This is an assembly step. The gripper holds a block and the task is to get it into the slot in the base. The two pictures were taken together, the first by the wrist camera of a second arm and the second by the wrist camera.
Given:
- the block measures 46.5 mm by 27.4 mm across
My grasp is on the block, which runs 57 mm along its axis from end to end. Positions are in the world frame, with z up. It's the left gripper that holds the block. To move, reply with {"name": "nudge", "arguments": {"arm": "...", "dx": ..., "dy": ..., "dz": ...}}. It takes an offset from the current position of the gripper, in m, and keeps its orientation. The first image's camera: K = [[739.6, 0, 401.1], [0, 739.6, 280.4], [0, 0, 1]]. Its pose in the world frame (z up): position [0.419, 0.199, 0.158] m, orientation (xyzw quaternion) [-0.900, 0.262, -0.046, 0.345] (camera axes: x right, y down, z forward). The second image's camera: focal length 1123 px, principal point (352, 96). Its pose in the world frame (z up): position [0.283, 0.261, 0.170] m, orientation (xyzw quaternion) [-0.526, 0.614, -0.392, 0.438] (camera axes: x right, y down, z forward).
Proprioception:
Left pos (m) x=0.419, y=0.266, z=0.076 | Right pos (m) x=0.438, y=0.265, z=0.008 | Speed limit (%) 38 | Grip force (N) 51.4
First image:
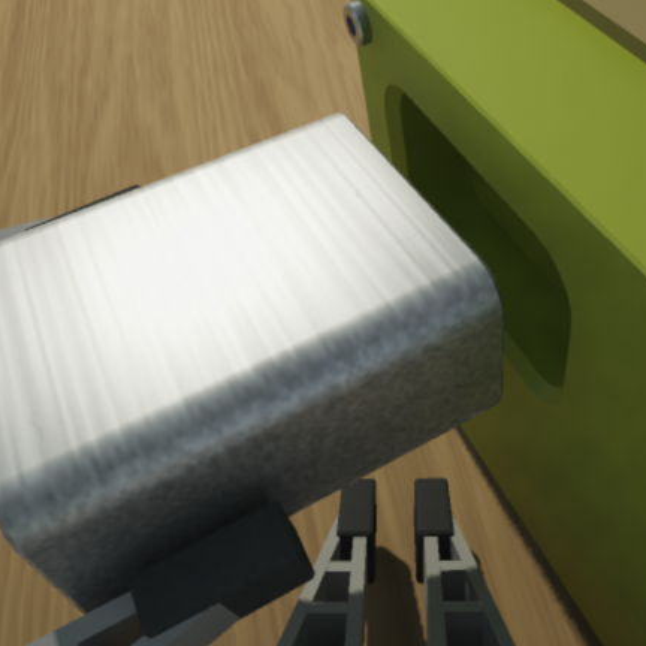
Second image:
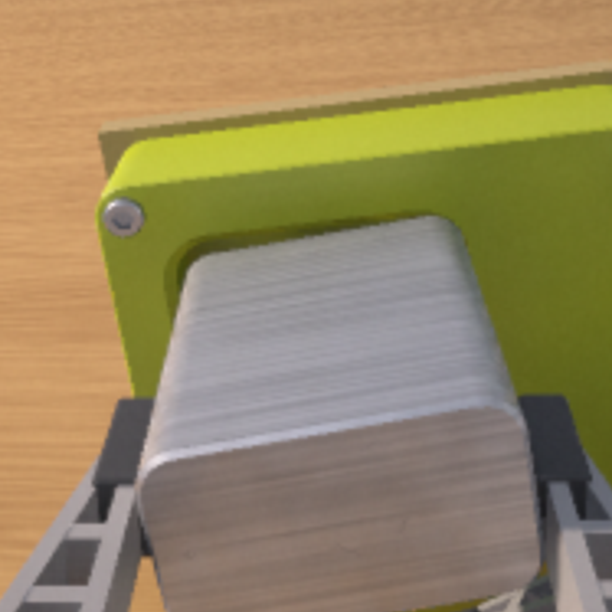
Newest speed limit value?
38%
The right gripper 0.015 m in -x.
{"name": "nudge", "arguments": {"arm": "right", "dx": -0.015, "dy": 0.000, "dz": 0.000}}
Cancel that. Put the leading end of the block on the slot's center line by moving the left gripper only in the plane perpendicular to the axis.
{"name": "nudge", "arguments": {"arm": "left", "dx": 0.000, "dy": 0.003, "dz": -0.006}}
